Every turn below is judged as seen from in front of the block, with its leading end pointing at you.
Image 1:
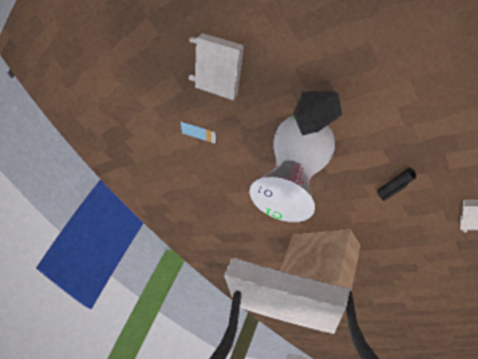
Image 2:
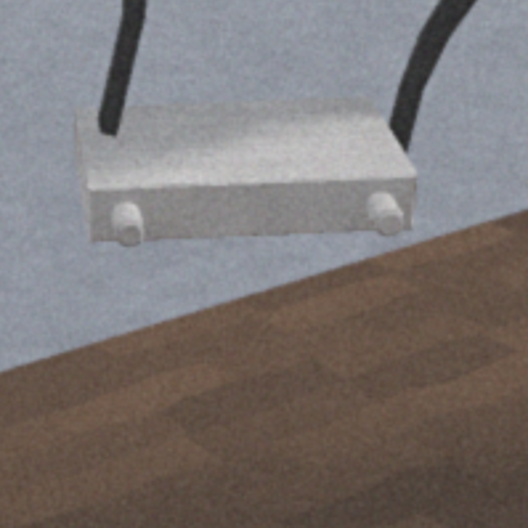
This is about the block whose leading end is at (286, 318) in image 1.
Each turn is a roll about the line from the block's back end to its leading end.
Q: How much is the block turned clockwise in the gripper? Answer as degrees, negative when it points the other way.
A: -17
